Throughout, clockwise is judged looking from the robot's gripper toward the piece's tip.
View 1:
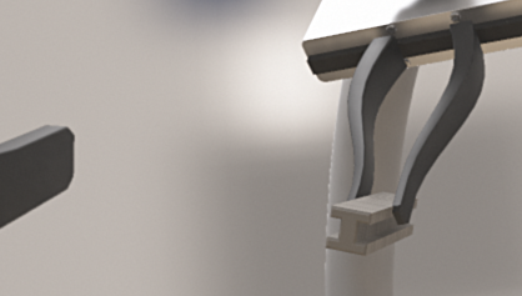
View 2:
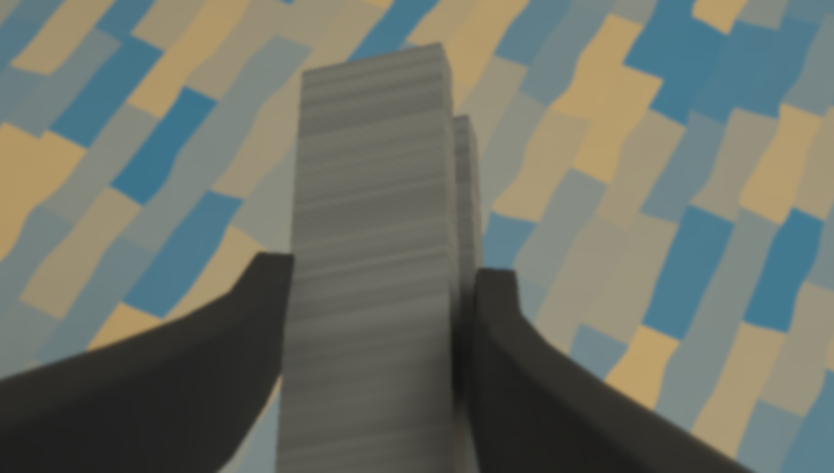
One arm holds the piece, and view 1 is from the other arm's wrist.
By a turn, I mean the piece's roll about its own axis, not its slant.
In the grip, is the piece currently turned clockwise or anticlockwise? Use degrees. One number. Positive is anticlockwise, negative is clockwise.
17
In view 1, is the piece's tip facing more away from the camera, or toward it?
Toward
